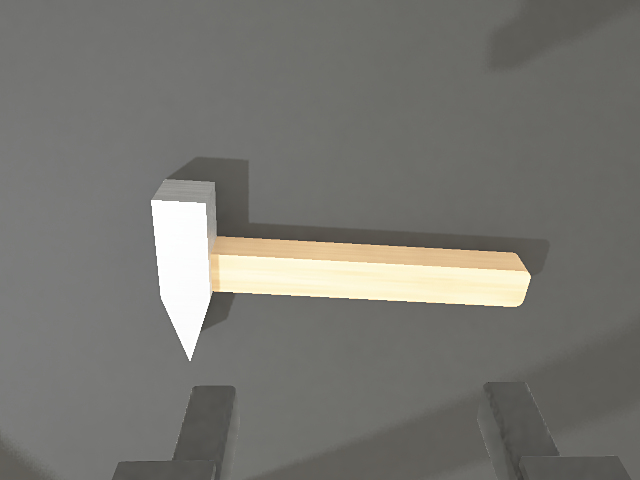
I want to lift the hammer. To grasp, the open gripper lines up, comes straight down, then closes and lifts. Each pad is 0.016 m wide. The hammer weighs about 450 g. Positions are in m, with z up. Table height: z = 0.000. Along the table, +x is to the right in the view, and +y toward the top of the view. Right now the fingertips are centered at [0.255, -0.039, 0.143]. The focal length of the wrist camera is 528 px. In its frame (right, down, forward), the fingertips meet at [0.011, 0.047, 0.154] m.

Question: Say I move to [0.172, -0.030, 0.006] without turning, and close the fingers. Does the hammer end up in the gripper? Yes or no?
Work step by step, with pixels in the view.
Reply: Open fingertips: [111, 186] and [248, 185]
Their height above the table: 0.006 m
Way in: clear.
The fingers overlap it by 0.020 m from their tips.
Width at the pads: 0.025 m
Once gripped, the pads press on it head-on.
Weight: about 450 g
Center of mass: [207, 261], 0.040 m horizontally from the middle of where it's gripped
The pads can hold that.
Answer: Yes

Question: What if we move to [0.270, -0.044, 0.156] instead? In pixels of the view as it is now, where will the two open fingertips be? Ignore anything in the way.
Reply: [288, 451] and [542, 448]

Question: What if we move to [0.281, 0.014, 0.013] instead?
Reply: [325, 106] and [478, 103]

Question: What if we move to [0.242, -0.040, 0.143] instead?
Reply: [196, 406] and [435, 403]

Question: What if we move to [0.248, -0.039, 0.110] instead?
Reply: [231, 330] and [433, 328]

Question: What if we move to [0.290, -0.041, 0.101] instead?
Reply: [352, 318] and [544, 315]

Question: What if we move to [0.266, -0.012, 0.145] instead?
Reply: [274, 336] and [540, 332]

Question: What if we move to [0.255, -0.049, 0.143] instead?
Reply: [241, 426] and [473, 423]
